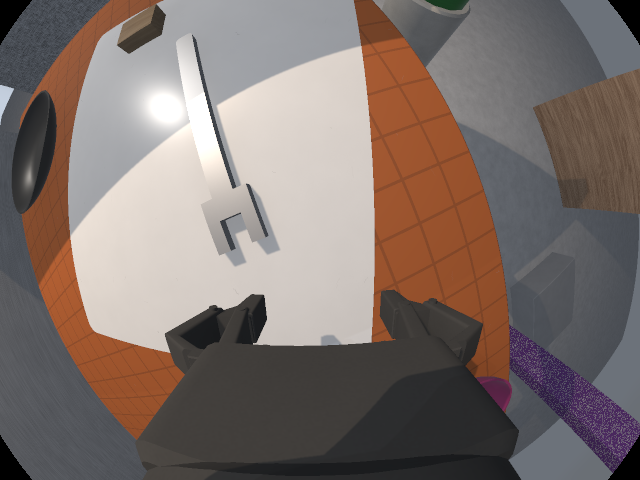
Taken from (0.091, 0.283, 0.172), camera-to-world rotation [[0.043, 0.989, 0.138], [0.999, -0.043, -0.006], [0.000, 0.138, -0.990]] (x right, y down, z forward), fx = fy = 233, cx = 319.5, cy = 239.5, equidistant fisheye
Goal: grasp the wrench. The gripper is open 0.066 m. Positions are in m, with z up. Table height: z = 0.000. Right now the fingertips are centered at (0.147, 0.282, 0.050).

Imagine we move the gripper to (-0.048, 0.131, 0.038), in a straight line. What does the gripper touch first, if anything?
Nothing
